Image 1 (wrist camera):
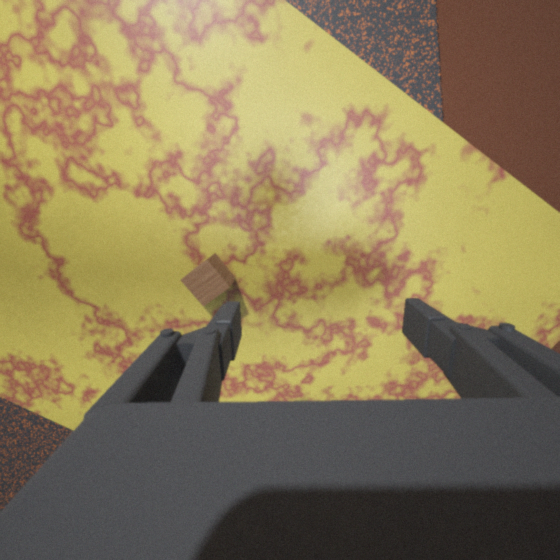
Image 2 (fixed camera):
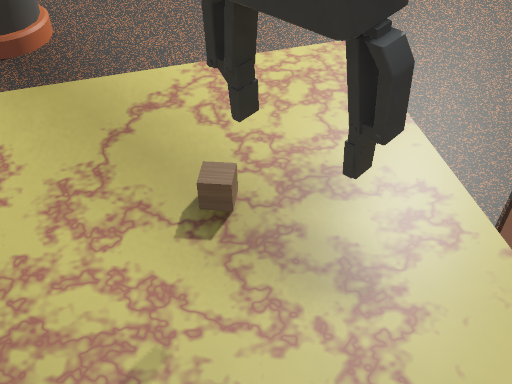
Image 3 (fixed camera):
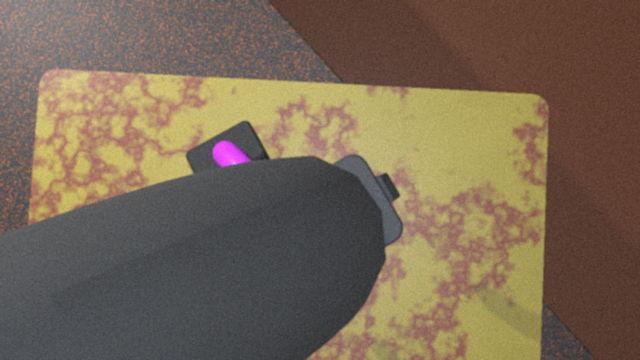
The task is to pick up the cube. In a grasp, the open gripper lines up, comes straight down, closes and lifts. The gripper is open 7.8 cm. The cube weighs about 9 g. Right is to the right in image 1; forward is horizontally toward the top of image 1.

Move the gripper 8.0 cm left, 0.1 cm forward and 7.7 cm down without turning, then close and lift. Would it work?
Yes.
